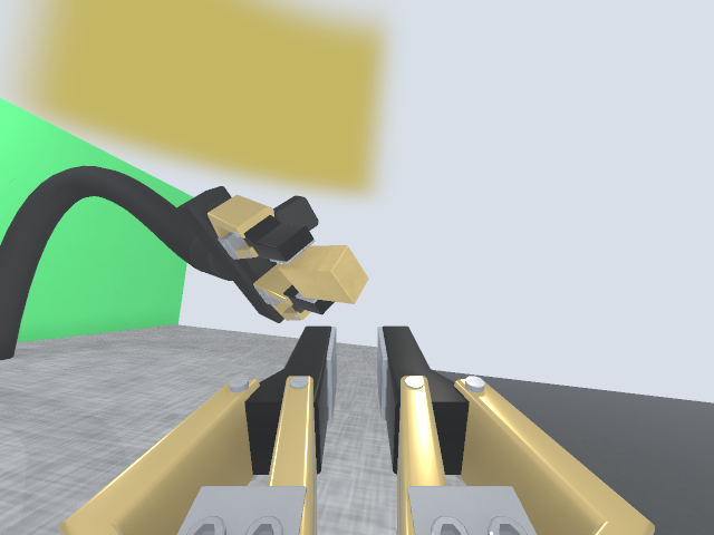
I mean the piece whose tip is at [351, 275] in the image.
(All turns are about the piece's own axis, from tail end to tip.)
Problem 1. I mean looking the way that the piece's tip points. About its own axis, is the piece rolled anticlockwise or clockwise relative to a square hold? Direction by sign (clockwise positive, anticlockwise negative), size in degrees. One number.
8
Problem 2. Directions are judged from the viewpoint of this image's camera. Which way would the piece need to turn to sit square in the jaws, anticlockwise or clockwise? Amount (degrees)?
clockwise, 8 degrees
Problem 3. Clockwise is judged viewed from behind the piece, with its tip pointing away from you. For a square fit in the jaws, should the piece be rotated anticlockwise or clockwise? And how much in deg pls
anticlockwise, 8 degrees
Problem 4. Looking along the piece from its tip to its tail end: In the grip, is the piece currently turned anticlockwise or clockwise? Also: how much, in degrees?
anticlockwise, 8 degrees
